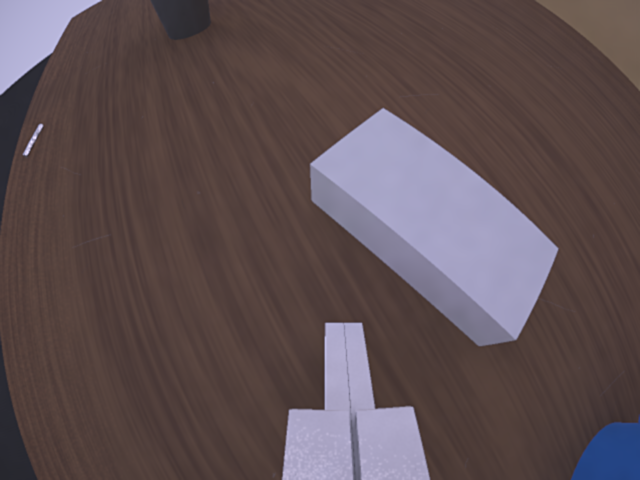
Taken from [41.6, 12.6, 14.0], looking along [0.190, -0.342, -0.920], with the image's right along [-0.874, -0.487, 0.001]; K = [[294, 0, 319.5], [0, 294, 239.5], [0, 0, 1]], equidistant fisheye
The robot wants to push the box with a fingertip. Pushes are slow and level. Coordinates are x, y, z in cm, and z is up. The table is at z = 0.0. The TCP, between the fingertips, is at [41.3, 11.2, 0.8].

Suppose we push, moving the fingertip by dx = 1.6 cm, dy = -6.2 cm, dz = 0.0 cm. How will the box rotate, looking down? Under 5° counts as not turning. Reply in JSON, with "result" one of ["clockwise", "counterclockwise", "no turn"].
{"result": "clockwise"}

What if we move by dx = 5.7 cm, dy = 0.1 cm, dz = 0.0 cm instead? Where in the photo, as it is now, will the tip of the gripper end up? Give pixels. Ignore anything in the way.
[235, 276]
